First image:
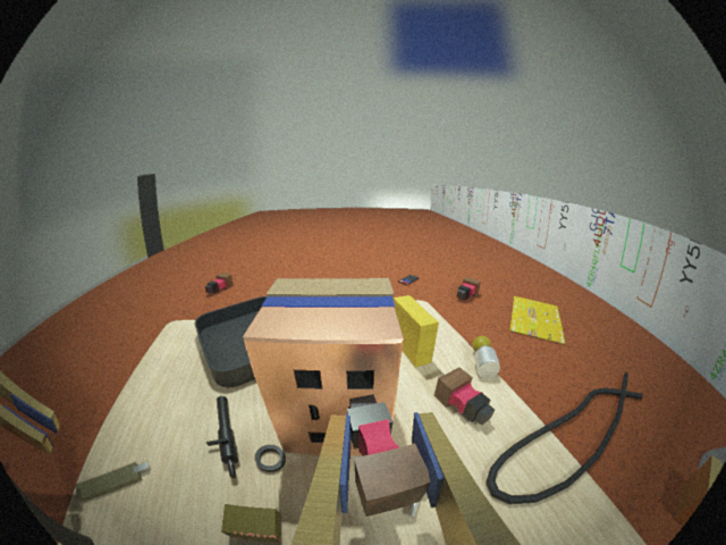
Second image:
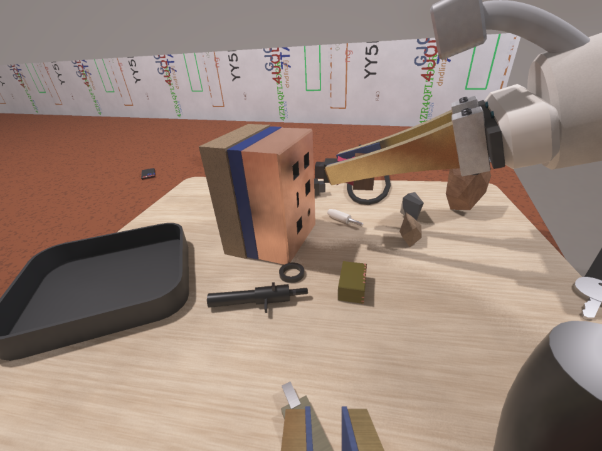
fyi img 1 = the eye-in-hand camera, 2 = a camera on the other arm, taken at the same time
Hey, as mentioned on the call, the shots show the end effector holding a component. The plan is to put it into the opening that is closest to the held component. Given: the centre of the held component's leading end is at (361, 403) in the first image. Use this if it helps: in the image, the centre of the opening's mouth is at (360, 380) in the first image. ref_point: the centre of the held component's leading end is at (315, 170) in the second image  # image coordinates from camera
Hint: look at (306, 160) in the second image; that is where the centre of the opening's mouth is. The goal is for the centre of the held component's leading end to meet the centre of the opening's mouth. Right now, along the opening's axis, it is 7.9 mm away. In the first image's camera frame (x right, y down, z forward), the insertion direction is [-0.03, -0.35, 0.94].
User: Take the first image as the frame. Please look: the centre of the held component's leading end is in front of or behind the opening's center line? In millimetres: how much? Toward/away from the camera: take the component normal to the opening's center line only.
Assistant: behind, 8 mm

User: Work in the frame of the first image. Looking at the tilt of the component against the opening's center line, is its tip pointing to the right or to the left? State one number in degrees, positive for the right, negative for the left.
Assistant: -12

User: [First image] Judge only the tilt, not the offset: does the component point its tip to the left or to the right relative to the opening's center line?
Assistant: left

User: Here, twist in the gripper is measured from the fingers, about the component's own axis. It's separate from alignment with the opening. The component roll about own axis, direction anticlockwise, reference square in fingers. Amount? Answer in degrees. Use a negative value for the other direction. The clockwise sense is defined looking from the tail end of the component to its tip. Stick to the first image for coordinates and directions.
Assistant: 0
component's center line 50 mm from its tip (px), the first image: (395, 498)
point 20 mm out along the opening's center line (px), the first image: (361, 412)
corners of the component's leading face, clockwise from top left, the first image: (349, 398), (372, 394), (372, 408), (350, 412)
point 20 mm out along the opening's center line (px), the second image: (328, 162)
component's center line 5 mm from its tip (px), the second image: (320, 170)
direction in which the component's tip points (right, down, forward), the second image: [-0.99, -0.06, 0.15]
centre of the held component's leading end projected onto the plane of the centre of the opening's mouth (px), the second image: (307, 169)
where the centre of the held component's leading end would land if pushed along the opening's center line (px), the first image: (360, 391)
